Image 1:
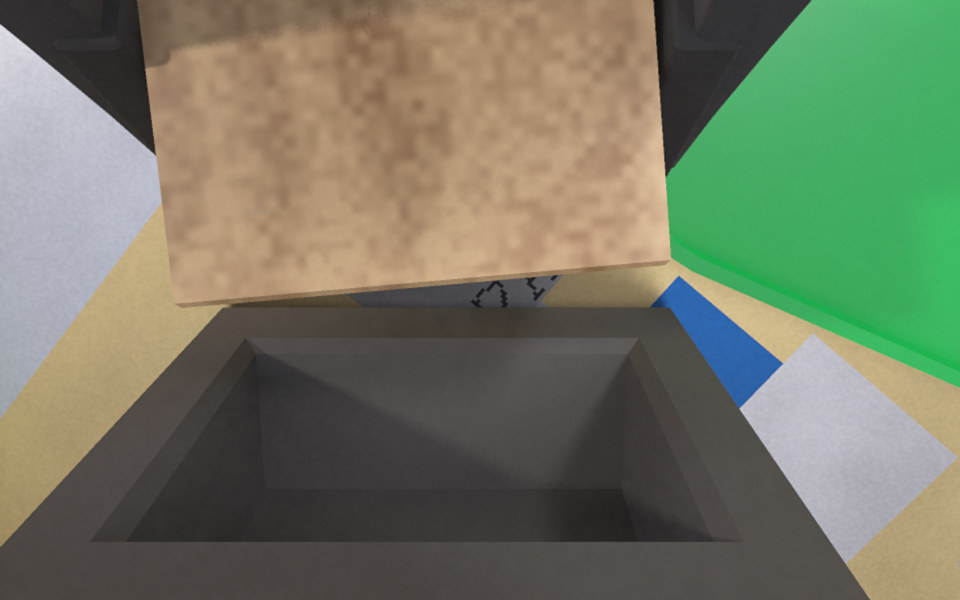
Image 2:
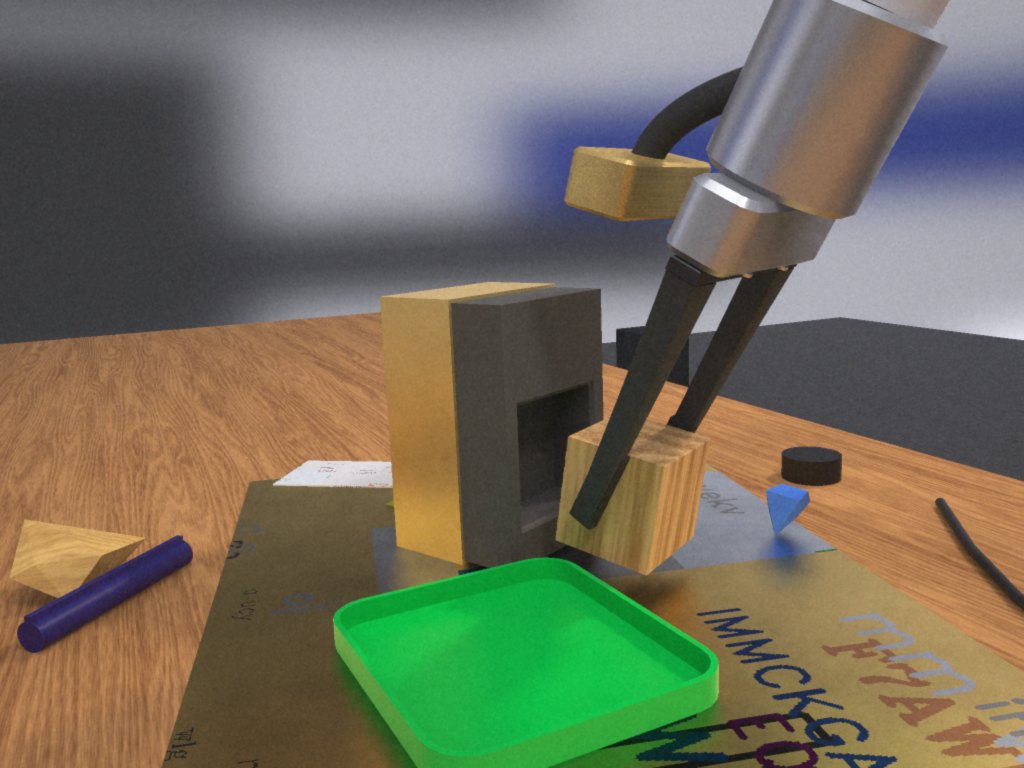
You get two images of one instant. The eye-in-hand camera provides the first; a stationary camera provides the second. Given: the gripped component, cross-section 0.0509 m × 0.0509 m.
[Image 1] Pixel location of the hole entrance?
(432,414)
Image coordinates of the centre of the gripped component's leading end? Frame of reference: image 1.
(435,269)
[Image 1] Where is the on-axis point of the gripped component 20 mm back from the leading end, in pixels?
(420,112)
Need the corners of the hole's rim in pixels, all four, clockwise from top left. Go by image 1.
(255,341), (628,341), (718,531), (118,531)
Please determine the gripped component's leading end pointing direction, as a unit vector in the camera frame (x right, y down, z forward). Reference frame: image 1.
[0.09, 0.99, 0.10]
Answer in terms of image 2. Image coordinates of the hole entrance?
(559,453)
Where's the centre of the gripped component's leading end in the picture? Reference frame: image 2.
(588,473)
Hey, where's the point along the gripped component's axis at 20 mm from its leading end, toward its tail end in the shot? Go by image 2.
(626,486)
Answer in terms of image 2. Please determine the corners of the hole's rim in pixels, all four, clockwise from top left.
(519,406), (591,384), (594,495), (524,528)
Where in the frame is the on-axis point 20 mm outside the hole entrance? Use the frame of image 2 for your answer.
(593,459)
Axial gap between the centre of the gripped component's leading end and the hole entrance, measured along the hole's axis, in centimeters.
1.7 cm
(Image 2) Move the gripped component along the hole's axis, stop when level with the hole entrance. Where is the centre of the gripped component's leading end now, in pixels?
(559,468)
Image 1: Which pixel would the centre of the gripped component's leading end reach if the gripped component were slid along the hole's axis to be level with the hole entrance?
(437,393)
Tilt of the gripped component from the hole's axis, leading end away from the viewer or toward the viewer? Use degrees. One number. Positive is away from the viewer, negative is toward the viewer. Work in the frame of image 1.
-10.2
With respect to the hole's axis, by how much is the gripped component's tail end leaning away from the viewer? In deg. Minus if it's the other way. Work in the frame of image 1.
10.2
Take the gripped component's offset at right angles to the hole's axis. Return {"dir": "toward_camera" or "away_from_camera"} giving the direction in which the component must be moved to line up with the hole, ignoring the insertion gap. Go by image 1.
{"dir": "toward_camera"}
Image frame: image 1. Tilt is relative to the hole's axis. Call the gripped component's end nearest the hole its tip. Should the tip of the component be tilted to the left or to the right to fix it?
The tip should be tilted to the left.
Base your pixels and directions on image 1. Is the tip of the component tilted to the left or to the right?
The tip is tilted to the right.
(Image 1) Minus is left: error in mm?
1 mm
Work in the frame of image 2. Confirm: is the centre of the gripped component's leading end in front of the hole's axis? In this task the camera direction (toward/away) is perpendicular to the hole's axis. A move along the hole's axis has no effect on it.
No
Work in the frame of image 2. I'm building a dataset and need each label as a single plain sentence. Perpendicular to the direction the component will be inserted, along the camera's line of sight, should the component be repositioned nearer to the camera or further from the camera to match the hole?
It should be repositioned nearer to the camera.
